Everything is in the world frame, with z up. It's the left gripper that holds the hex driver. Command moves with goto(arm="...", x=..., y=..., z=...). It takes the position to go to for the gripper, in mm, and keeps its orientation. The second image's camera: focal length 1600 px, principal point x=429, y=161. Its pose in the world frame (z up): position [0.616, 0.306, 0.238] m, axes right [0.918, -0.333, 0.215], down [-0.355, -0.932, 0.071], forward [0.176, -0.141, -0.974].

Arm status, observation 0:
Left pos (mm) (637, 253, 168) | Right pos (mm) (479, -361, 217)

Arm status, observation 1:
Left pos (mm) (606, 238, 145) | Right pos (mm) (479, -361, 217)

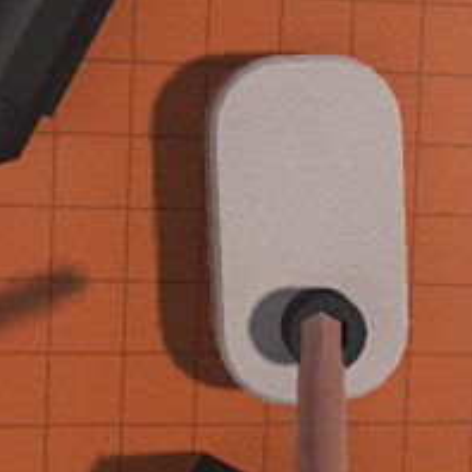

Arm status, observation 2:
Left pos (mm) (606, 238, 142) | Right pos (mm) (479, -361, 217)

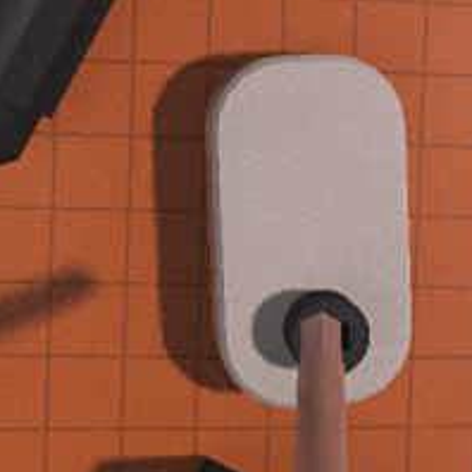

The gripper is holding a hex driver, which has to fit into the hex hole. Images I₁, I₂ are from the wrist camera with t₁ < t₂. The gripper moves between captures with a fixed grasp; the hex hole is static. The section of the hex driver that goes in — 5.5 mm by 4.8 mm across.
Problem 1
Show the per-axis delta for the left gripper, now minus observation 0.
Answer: (-31, -15, -26)
